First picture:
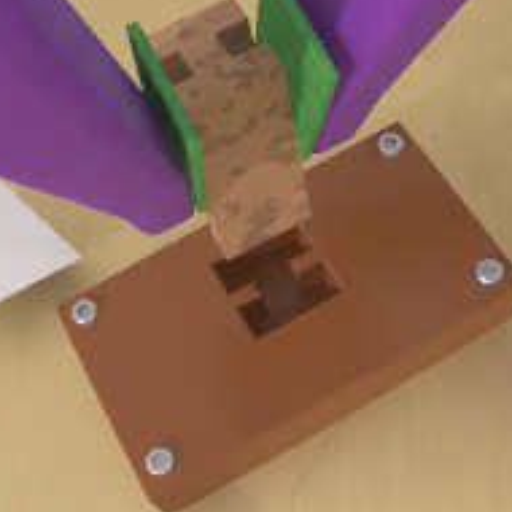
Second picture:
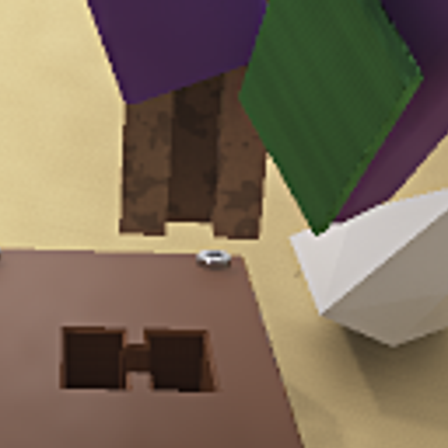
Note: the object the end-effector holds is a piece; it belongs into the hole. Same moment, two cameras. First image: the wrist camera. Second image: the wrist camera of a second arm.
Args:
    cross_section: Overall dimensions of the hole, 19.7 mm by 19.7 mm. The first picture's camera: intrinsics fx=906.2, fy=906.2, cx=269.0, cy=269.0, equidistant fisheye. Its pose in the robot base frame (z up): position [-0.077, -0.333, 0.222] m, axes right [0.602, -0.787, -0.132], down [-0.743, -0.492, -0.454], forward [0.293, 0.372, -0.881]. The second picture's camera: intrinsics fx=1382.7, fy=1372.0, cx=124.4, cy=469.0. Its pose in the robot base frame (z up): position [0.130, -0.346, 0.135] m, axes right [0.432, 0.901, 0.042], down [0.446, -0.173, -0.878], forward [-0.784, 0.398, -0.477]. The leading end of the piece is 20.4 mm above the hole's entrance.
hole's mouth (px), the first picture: [275, 275]
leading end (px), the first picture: [249, 204]
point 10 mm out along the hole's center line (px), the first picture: [269, 252]
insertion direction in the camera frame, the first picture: [0.13, 0.45, 0.88]
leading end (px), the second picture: [187, 215]
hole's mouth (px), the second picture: [137, 357]
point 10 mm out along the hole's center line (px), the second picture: [141, 289]
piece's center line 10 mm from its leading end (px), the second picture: [192, 138]
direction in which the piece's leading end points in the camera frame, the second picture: [-0.04, 0.88, 0.48]
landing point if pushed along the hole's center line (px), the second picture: [177, 359]
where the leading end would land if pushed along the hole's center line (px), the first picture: [264, 255]
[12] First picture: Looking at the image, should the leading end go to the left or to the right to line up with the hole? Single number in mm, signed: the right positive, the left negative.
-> 1.1
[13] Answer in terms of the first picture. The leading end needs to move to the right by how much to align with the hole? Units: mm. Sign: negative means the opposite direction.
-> 1.1
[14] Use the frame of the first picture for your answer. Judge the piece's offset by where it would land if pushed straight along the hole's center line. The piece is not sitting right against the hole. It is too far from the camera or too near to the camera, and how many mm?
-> Too far from the camera, by 5.3 mm.
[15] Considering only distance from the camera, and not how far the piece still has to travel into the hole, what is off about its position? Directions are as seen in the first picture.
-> It is too far from the camera
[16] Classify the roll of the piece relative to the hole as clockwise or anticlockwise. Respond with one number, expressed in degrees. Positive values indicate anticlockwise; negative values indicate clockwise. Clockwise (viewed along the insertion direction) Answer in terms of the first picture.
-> -2
